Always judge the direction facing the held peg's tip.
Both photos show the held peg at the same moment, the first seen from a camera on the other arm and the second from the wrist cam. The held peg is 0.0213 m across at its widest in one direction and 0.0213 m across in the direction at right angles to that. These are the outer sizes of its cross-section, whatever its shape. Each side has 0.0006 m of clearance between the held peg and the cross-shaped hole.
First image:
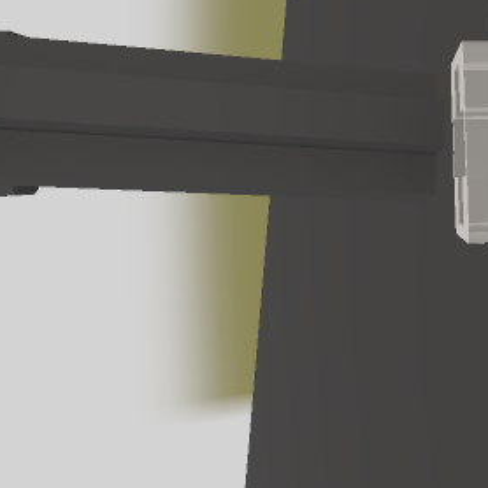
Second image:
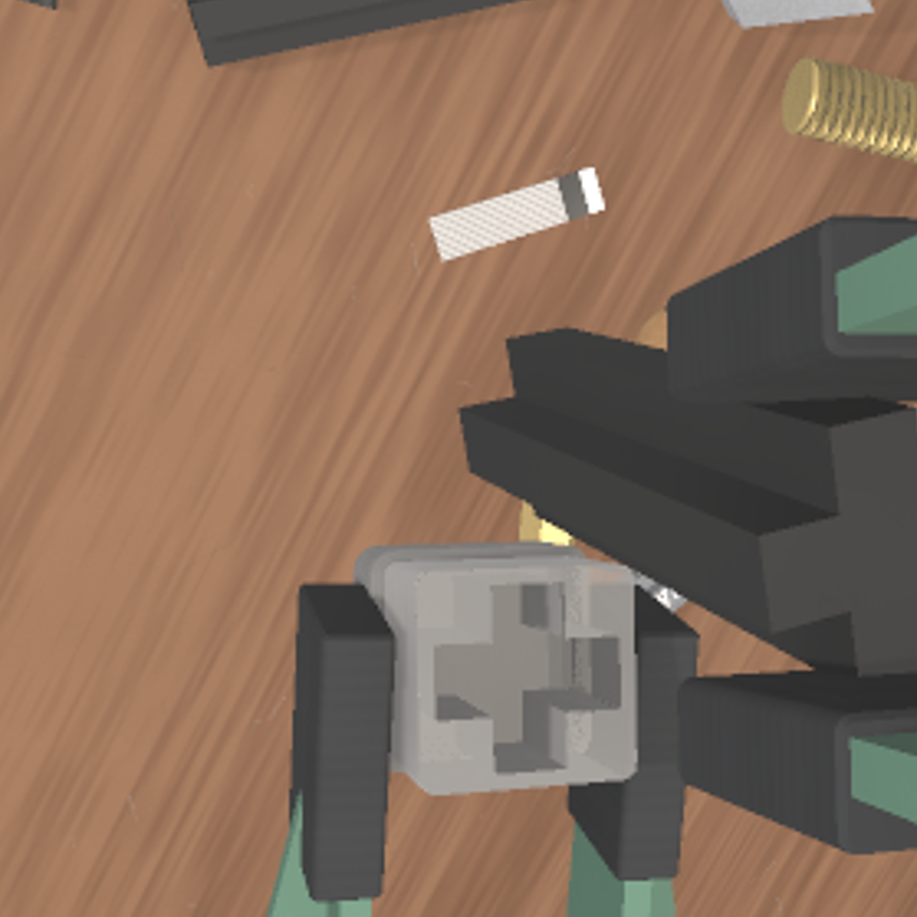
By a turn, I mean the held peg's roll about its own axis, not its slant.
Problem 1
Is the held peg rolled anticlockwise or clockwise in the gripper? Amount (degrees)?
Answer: Clockwise, 12°
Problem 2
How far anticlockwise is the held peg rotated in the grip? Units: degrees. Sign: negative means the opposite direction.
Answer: -12
